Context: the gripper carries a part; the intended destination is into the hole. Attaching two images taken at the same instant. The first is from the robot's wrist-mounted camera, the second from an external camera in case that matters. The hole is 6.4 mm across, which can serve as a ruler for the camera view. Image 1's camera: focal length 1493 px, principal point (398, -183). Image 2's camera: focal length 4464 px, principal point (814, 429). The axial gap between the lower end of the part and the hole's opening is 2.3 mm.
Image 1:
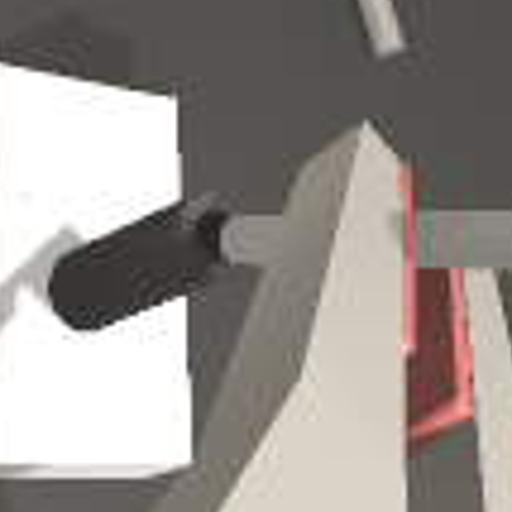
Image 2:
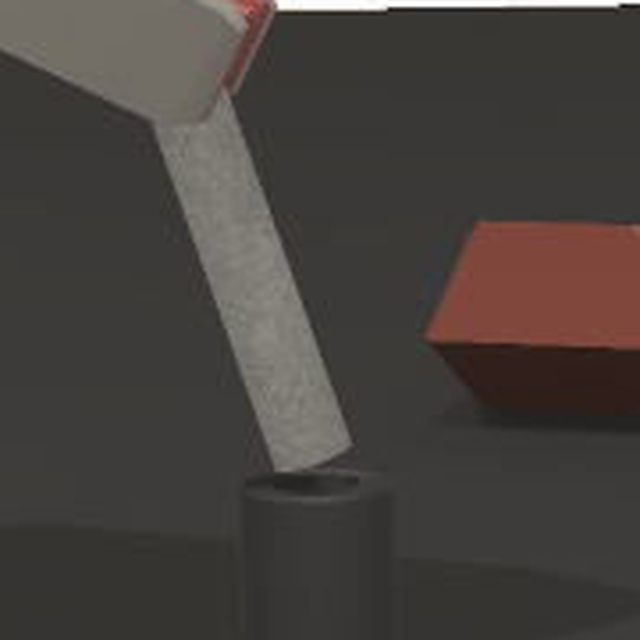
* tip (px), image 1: (239, 239)
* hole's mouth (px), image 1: (216, 233)
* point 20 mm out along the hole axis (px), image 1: (323, 187)
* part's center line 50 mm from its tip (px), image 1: (498, 239)
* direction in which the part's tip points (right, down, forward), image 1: [-0.60, 0.22, 0.77]
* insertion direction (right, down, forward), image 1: [-0.70, 0.43, 0.57]
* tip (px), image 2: (313, 456)
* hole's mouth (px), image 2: (316, 482)
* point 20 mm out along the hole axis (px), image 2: (309, 211)
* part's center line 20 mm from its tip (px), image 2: (222, 198)
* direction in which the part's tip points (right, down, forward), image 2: [0.30, 0.92, 0.23]
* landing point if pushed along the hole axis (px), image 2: (314, 488)
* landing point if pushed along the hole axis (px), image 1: (228, 244)
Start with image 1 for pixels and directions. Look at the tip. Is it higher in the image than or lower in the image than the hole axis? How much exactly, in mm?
lower, 1.9 mm
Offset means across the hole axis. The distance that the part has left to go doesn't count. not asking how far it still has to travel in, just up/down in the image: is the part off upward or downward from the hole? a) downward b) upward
a
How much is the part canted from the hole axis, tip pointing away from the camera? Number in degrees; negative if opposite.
14
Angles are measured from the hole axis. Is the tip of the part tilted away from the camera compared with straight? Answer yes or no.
yes
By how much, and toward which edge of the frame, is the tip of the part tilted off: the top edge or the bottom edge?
11° toward the top edge
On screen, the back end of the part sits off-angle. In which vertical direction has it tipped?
Down
